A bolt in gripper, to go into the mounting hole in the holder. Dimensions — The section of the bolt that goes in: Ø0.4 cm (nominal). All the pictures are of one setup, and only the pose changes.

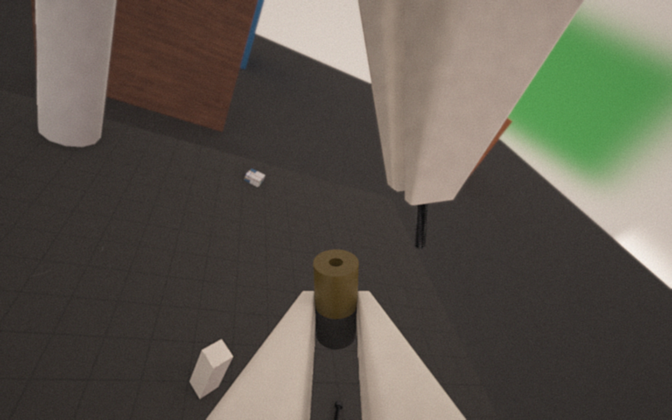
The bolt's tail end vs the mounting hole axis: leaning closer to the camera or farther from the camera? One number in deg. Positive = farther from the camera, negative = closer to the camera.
2
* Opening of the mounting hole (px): x=336, y=262

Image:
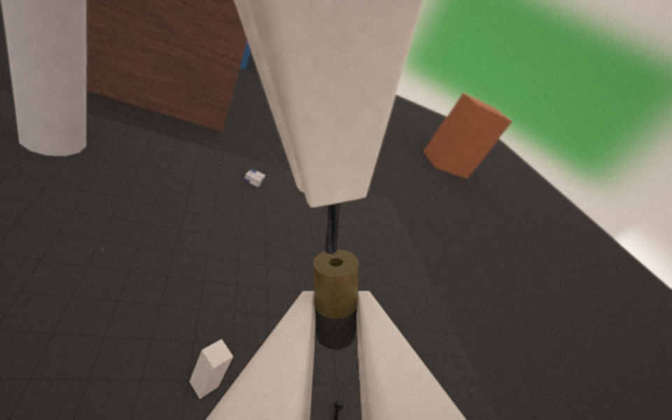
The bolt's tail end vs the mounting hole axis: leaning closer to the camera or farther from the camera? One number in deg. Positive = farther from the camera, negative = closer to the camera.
-1
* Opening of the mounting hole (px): x=336, y=262

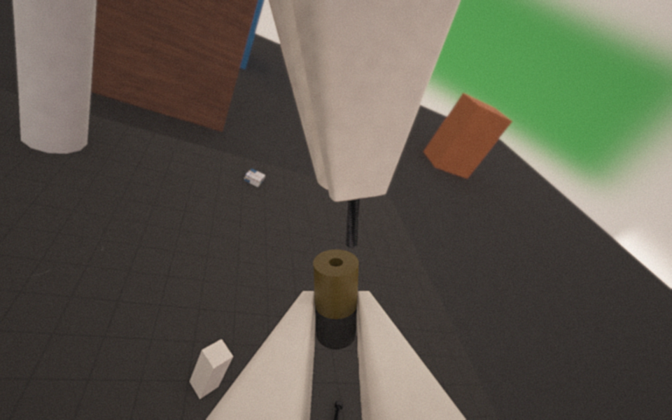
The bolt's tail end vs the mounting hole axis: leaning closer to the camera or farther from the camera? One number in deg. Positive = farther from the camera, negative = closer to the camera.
-2
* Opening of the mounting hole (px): x=336, y=262

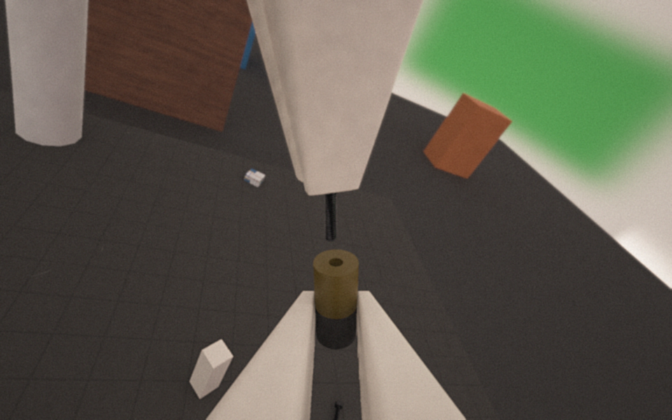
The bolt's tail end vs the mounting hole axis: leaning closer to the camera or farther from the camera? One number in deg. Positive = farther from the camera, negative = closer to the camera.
0
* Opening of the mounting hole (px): x=336, y=262

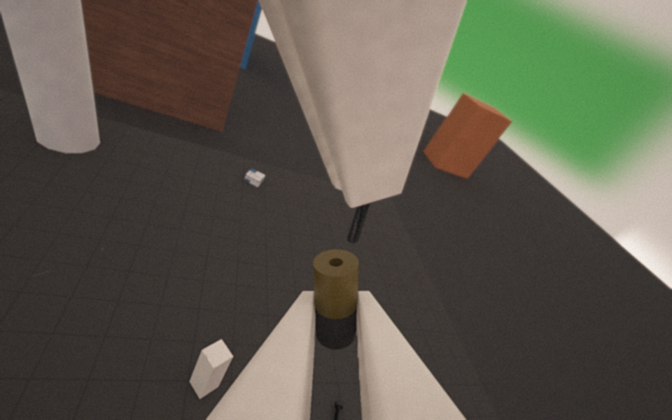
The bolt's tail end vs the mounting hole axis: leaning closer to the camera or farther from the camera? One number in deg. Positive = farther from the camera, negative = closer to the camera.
-7
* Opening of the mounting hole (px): x=336, y=262

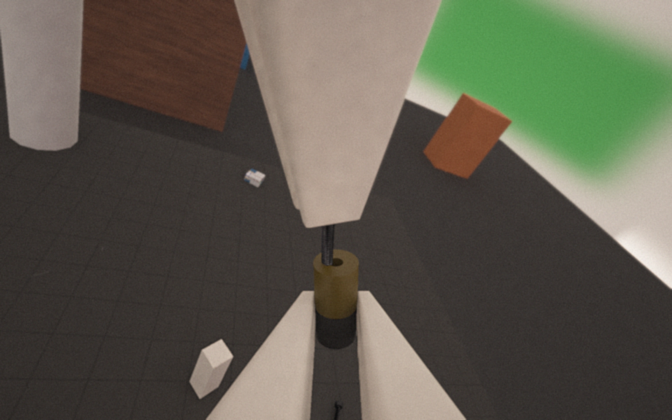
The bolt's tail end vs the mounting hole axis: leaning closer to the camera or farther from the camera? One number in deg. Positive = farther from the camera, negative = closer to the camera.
-7
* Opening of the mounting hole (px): x=336, y=262

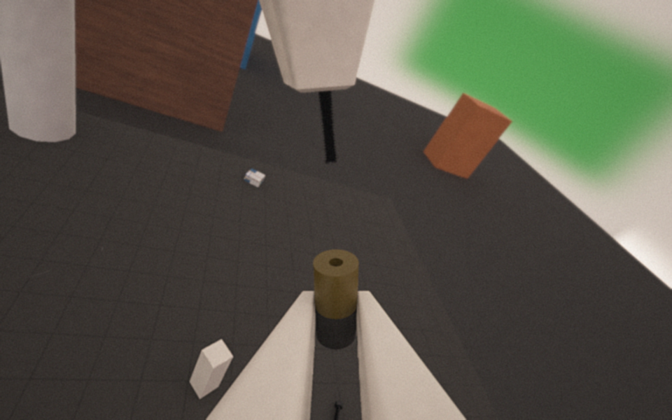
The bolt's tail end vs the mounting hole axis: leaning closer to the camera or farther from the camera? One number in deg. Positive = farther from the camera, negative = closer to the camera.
14
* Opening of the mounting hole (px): x=336, y=262

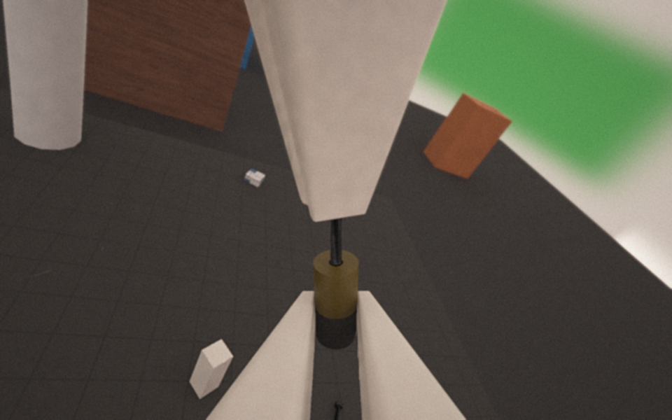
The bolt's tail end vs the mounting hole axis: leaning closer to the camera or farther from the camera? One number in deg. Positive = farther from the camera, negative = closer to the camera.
0
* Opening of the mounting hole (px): x=336, y=262
